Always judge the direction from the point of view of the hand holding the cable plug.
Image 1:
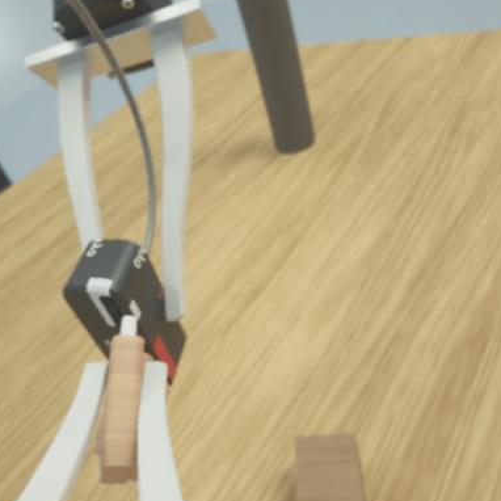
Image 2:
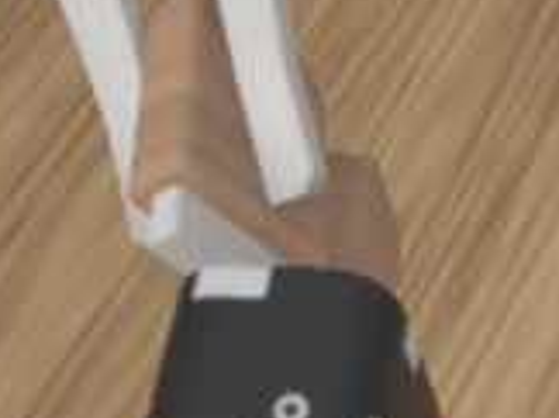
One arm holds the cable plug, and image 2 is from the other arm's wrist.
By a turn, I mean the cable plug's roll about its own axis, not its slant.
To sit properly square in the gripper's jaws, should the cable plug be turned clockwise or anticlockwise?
Anticlockwise
